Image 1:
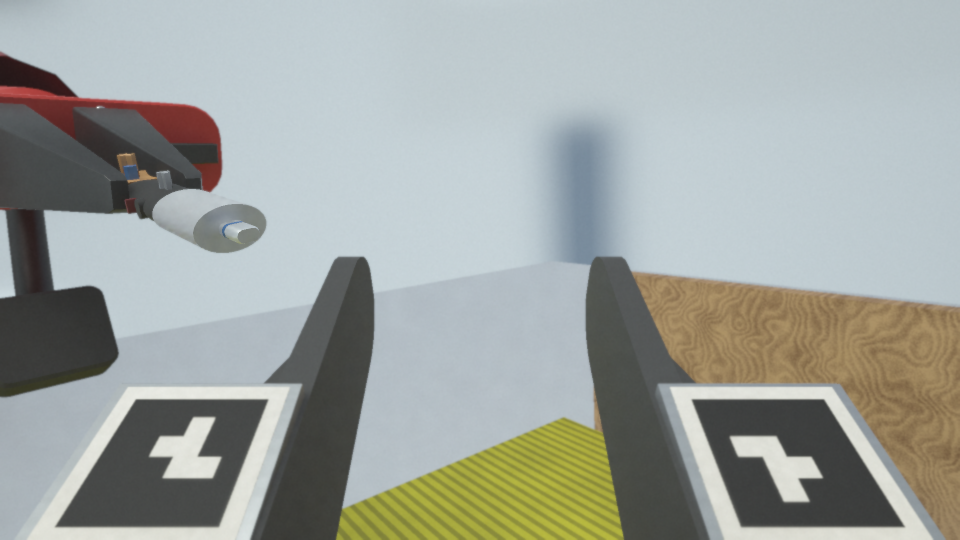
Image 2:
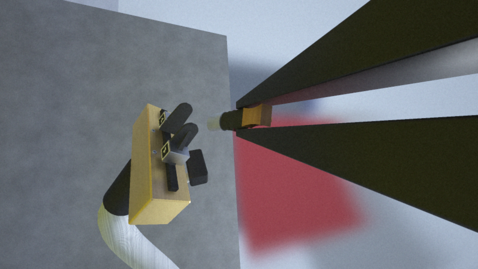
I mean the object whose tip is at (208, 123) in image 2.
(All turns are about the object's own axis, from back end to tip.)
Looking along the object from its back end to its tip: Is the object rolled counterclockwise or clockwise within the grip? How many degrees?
Clockwise, 7°
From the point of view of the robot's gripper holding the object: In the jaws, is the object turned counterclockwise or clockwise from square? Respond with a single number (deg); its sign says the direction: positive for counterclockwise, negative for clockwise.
-7
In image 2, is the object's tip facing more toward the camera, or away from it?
Away
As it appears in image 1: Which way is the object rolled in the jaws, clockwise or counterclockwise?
Counterclockwise
